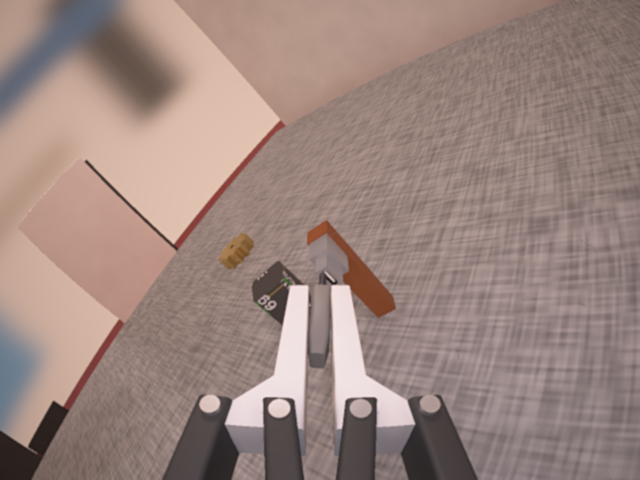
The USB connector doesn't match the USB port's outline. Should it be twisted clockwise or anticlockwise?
anticlockwise
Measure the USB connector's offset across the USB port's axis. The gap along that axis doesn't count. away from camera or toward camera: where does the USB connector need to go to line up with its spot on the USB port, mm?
away from camera, 12.1 mm
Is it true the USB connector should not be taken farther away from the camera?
No
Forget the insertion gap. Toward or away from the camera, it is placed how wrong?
Too much toward the camera
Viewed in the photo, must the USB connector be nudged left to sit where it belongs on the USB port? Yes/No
No
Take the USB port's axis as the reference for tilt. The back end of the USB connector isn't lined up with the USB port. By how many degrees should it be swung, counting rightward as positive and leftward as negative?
+3°
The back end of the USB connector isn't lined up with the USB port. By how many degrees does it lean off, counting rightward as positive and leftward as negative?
-3°
